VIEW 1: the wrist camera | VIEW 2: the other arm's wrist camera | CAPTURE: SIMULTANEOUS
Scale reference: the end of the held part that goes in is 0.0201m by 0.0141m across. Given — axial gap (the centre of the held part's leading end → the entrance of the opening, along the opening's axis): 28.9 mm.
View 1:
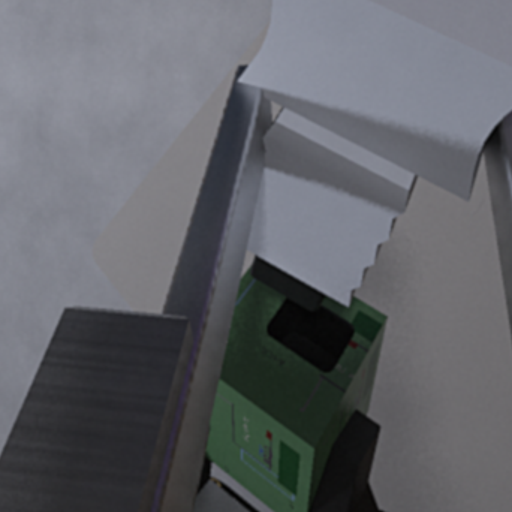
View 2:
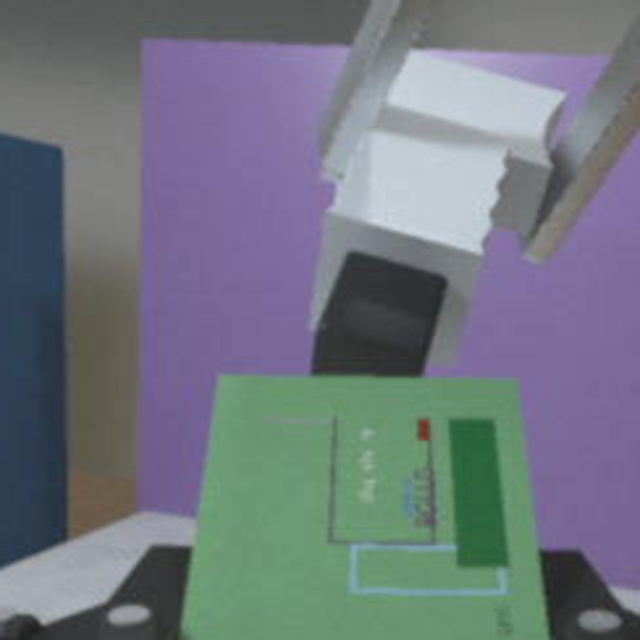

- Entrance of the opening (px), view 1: (310, 329)
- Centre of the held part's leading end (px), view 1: (292, 271)
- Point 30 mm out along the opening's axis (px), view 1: (316, 268)
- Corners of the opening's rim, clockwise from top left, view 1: (293, 286), (358, 327), (329, 377), (262, 331)
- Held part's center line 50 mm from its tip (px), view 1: (339, 165)
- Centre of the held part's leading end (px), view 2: (365, 370)
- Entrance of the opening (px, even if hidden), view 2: (394, 500)
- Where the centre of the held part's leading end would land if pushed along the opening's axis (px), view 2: (364, 484)
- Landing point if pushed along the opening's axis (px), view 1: (289, 330)

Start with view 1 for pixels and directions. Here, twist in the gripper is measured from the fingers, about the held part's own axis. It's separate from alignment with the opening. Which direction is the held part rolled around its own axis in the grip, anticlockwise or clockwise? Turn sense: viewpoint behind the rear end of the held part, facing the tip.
Clockwise

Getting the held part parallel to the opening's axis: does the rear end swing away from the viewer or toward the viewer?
Away

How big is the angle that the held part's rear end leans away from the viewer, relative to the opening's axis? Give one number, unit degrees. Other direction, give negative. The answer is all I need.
-6

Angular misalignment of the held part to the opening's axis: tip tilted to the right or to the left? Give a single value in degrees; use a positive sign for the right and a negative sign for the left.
-10

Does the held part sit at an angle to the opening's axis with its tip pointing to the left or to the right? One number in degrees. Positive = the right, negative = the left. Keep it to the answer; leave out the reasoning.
-10

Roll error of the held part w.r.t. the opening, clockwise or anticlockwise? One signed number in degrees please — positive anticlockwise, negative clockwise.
9

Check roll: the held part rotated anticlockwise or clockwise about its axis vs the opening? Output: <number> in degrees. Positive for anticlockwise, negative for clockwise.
9

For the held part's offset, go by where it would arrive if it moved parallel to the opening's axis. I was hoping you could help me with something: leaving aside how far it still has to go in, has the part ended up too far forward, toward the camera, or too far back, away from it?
forward

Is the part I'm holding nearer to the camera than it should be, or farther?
It's nearer than it should be.

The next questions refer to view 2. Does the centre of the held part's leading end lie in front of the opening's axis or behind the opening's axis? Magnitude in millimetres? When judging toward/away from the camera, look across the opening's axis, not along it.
In front, 3.8 mm

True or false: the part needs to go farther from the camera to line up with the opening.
True
